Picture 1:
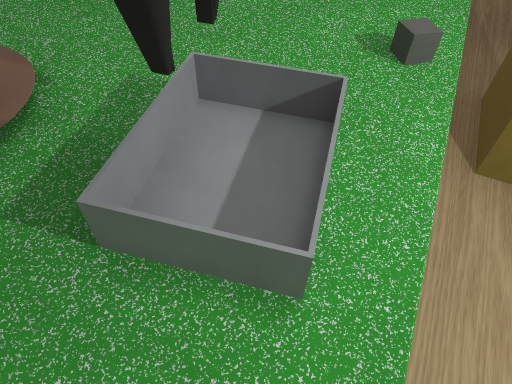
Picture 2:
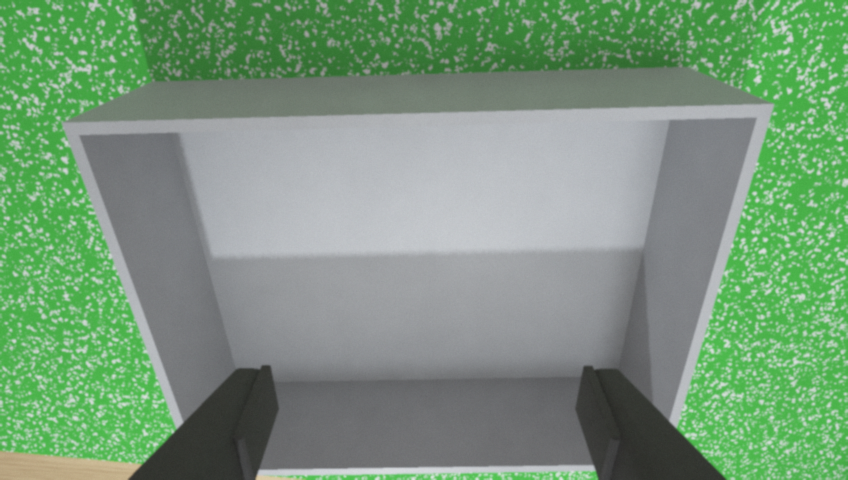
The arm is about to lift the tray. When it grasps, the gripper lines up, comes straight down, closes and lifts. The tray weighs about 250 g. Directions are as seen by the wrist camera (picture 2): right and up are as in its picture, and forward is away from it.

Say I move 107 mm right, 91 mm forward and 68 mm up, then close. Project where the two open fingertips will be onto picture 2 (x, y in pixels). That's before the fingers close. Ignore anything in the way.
(599, 158) and (772, 157)

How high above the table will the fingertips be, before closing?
13 mm

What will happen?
It's held firmly, and lifts cleanly.
